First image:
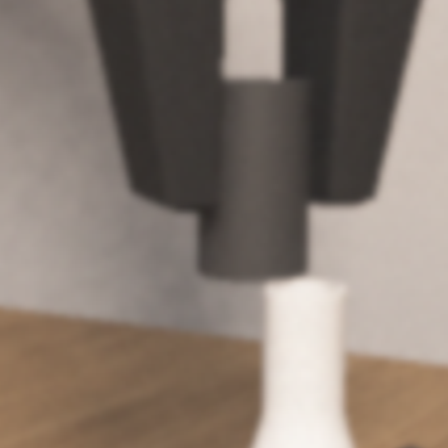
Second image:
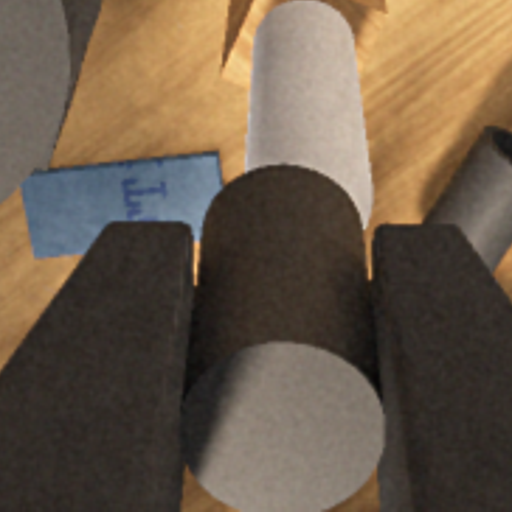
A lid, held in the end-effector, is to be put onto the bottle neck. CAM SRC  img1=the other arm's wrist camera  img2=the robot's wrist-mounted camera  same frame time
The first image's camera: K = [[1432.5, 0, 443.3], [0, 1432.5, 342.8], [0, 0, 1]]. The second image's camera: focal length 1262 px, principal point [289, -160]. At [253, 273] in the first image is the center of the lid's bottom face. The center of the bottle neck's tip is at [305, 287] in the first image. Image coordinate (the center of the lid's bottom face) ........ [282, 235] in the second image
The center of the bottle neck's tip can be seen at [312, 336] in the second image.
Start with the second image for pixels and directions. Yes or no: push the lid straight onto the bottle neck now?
No. Move the lid 3 mm right and 12 mm away from the camera. Then guide it straight on.
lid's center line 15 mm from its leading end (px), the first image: [254, 170]
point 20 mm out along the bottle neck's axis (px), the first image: [307, 143]
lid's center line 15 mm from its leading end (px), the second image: [282, 330]
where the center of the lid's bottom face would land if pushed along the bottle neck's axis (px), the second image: [282, 234]
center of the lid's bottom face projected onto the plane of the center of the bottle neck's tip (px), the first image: [253, 274]

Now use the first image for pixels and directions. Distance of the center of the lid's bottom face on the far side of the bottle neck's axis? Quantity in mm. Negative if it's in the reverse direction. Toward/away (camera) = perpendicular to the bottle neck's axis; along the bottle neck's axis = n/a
9

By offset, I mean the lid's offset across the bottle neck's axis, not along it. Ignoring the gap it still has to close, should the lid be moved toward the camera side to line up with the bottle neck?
Yes
